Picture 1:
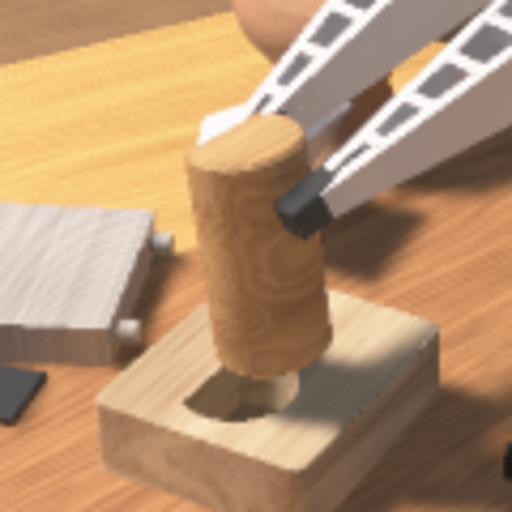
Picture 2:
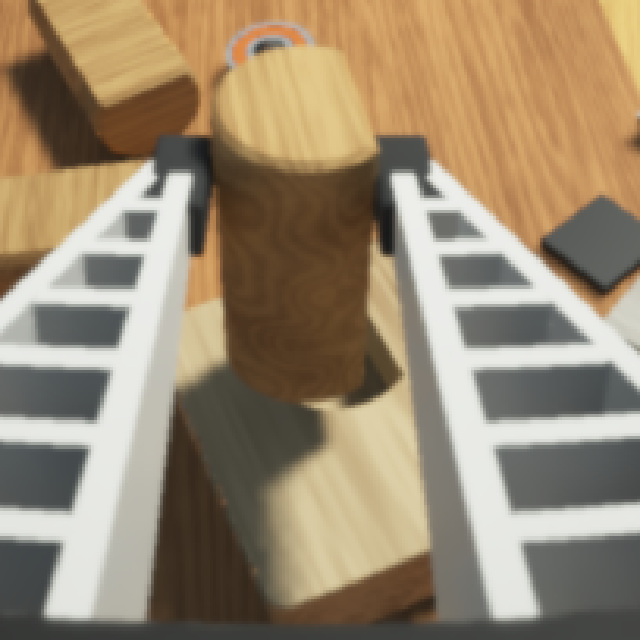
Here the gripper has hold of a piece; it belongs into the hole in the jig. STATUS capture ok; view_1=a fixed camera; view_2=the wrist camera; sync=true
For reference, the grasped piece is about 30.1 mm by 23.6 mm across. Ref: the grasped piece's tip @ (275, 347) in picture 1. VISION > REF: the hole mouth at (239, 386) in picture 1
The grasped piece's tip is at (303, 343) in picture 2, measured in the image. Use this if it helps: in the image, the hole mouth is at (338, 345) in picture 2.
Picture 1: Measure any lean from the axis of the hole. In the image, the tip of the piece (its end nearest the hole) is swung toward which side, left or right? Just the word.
right
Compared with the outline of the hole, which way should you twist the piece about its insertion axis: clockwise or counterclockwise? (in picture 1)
Twist it counterclockwise.
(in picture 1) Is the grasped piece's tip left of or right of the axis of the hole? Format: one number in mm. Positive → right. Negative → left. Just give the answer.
9
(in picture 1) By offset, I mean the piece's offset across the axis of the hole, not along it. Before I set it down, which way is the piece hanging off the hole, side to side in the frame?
Right
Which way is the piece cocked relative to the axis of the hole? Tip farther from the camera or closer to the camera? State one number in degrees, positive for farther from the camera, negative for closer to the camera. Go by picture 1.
-4
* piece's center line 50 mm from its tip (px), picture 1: (249, 176)
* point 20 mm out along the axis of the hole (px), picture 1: (236, 322)
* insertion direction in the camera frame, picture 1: [-0.06, 0.88, 0.47]
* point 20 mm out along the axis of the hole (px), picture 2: (330, 285)
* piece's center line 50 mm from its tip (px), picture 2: (305, 151)
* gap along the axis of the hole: 12 mm
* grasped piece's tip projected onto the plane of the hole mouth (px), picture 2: (309, 378)
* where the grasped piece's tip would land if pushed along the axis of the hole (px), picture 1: (276, 385)
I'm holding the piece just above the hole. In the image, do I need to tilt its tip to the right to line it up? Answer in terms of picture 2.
Yes
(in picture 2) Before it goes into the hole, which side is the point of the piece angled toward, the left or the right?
It's angled toward the left.
